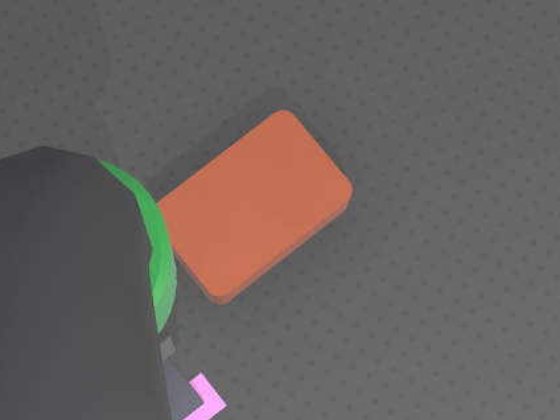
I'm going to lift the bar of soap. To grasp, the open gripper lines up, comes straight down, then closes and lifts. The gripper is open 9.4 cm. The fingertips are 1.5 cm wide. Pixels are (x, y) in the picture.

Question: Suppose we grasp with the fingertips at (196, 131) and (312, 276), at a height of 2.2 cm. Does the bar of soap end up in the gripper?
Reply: Yes
